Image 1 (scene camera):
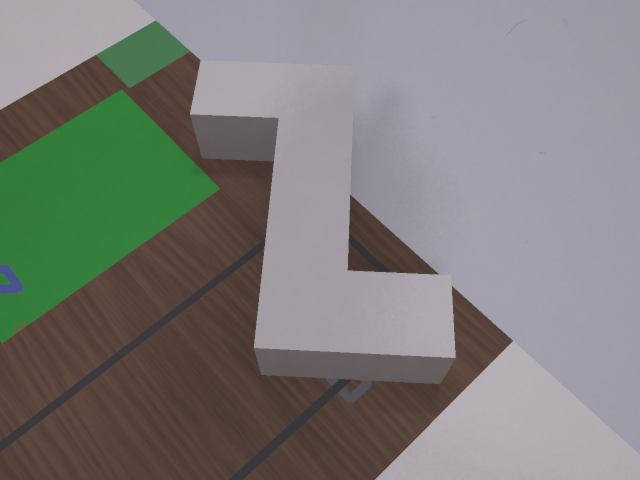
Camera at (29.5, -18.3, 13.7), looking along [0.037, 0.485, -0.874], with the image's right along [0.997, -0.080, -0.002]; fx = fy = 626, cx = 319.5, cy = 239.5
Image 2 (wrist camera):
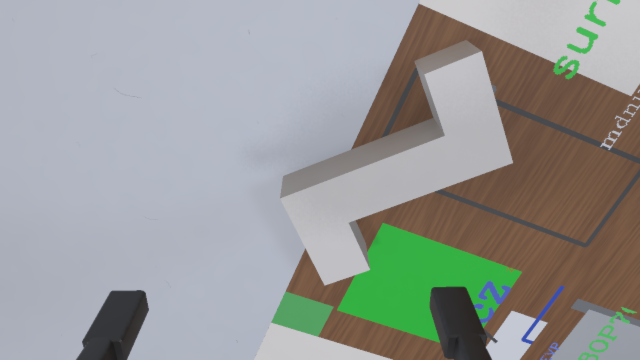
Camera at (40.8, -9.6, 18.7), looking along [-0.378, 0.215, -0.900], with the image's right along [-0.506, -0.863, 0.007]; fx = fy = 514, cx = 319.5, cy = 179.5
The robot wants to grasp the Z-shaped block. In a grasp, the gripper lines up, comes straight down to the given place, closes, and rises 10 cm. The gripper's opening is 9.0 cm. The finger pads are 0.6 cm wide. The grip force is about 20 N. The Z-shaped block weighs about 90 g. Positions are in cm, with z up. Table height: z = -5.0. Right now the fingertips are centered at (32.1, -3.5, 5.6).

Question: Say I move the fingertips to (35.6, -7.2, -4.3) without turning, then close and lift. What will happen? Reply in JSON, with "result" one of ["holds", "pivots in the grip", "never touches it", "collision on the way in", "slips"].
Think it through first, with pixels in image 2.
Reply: Open fingertips: (229, 73) and (428, 71)
Their height above the table: 0.7 cm
Way in: a finger hits the Z-shaped block at (439, 91).
Answer: {"result": "collision on the way in"}

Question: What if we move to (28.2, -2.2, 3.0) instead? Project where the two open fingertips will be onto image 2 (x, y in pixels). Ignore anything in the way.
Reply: (204, 341) and (429, 339)

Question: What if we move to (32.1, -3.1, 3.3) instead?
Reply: (158, 263) and (407, 260)

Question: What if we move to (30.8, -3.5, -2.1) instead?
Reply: (215, 213) and (409, 211)

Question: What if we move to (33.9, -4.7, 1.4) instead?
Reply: (175, 182) and (415, 180)

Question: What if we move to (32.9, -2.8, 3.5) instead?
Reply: (136, 256) and (391, 254)
